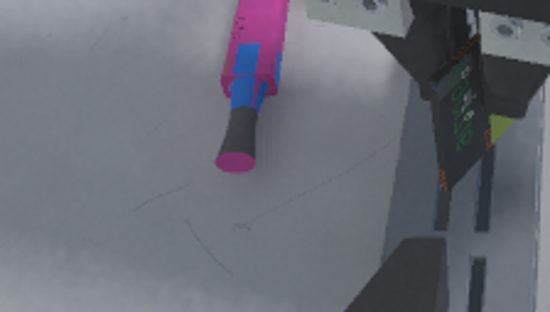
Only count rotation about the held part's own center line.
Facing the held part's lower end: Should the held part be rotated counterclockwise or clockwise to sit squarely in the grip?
clockwise

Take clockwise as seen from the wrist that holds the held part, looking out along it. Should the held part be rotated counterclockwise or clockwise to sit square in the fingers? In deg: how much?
counterclockwise, 22 degrees

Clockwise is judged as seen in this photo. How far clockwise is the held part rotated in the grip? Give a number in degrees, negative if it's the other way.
22
